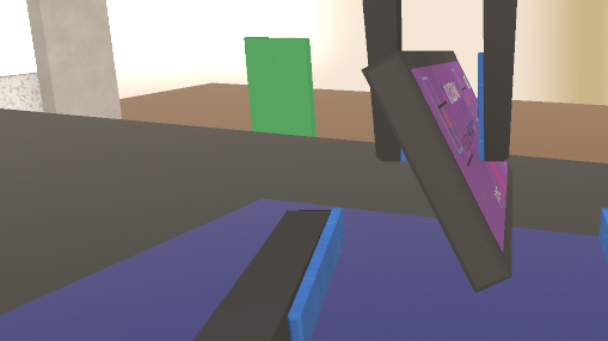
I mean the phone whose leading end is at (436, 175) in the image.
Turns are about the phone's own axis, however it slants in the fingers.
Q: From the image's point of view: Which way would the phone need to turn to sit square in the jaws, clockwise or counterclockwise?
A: clockwise
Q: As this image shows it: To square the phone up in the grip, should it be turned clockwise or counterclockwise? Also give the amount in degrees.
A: clockwise, 26°
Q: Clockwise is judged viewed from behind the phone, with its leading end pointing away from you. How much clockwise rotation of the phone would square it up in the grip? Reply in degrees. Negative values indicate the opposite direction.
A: -26
